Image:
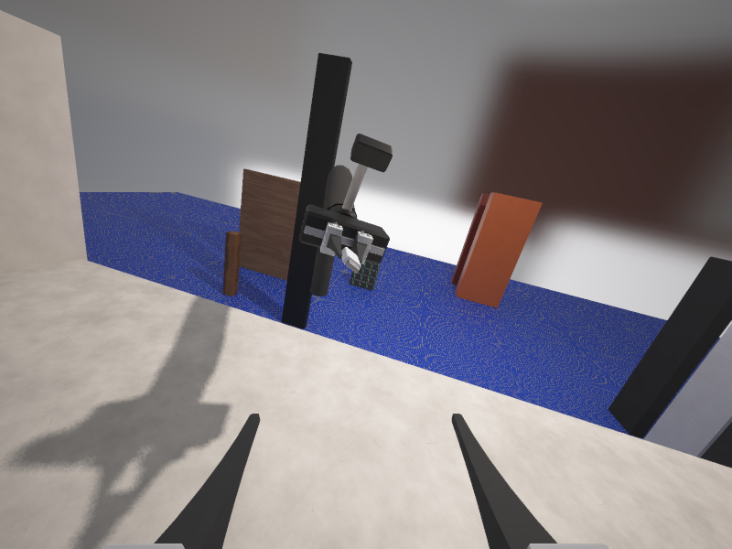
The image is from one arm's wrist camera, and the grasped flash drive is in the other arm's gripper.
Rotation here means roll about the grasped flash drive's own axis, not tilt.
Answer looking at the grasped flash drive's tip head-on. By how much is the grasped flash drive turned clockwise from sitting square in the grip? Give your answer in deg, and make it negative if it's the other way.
23
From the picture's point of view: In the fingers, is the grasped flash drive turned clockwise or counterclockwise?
clockwise
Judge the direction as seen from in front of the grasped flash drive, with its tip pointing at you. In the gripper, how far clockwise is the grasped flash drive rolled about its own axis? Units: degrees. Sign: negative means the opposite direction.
23
